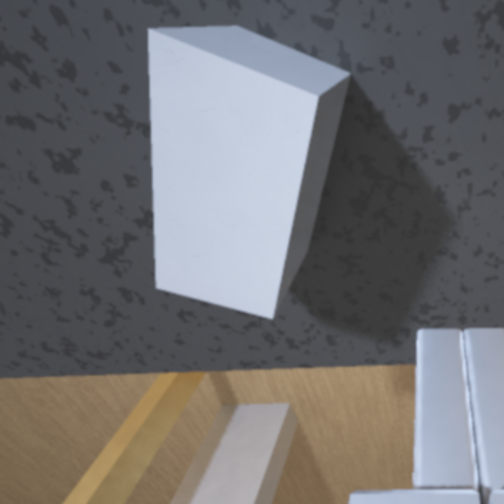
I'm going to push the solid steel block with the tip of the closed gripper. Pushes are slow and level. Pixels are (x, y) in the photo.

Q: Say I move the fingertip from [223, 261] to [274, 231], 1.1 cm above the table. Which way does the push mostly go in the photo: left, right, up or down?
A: right

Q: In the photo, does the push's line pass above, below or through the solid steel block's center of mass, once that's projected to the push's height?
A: Below it

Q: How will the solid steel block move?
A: It slides, and turns counterclockwise by about 20° (seen from above).
